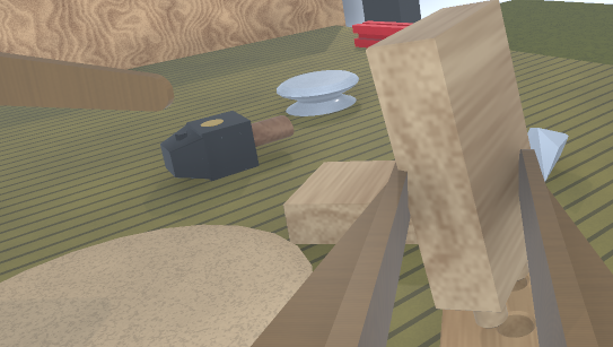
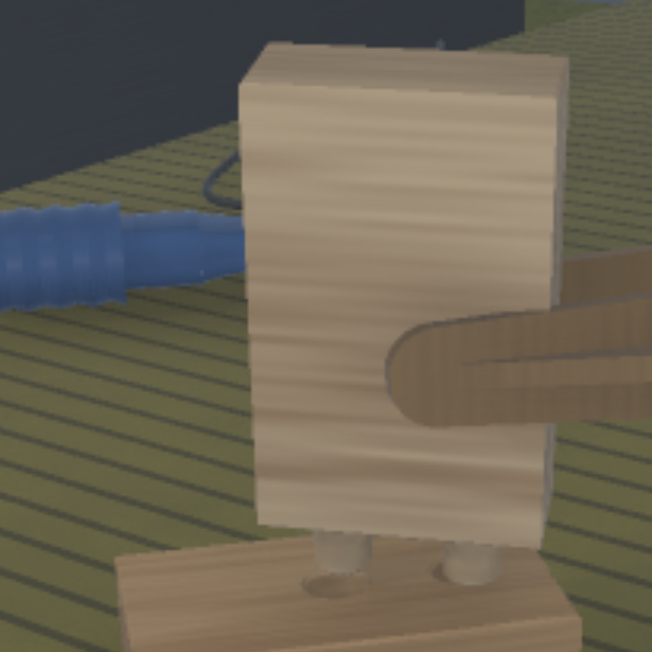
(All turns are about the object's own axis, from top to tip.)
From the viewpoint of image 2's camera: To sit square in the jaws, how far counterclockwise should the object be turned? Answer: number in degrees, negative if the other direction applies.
21
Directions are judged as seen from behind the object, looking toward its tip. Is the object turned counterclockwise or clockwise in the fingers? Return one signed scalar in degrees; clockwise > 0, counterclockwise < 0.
21
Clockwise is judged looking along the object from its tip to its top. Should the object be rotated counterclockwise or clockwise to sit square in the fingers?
clockwise
